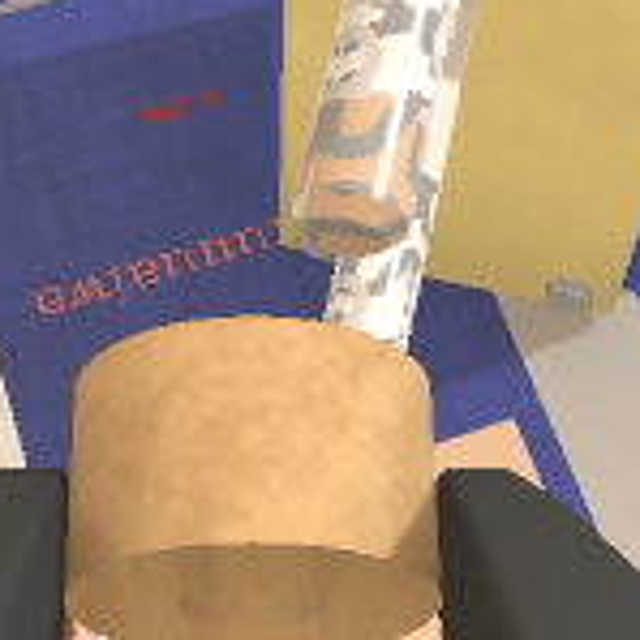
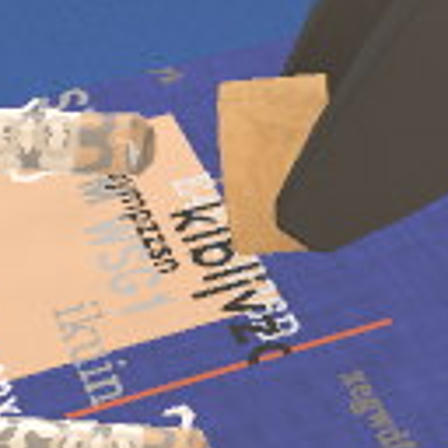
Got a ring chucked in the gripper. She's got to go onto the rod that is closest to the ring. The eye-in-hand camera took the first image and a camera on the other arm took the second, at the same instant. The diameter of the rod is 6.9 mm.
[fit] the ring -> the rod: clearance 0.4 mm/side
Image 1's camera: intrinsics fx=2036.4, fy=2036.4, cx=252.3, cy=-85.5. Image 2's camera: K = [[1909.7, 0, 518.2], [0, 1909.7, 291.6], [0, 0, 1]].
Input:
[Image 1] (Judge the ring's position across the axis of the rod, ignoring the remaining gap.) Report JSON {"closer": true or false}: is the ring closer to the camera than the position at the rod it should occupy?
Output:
{"closer": false}
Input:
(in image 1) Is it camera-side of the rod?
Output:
No.
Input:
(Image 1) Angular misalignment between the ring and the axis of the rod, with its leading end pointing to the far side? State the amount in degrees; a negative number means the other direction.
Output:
1
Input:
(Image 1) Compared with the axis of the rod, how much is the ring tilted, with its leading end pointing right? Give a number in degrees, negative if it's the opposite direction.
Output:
-13
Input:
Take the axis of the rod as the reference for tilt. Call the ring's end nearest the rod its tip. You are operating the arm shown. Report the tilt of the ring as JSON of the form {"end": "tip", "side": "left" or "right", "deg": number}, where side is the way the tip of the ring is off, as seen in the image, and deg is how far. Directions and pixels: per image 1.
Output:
{"end": "tip", "side": "left", "deg": 13}
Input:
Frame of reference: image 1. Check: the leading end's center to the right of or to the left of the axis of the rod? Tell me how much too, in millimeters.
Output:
Left, 3 mm
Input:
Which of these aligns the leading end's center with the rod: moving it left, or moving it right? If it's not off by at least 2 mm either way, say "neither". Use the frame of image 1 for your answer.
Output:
Right
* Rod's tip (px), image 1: (345, 236)
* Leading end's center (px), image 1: (252, 389)
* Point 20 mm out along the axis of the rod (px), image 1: (265, 578)
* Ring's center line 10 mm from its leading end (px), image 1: (252, 572)
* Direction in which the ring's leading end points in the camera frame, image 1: [0.00, -0.81, 0.59]
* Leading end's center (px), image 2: (228, 169)
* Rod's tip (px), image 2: (149, 145)
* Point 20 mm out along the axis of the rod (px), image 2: (322, 153)
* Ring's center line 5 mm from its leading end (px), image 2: (273, 165)
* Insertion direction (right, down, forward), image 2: [-0.99, -0.05, 0.12]
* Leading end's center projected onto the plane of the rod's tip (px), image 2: (142, 165)
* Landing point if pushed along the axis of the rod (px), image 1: (293, 230)
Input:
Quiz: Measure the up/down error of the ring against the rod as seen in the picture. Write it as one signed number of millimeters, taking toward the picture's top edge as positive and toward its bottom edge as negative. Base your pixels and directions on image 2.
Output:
-2 mm
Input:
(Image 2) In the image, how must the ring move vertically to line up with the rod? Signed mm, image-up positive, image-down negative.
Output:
+2 mm
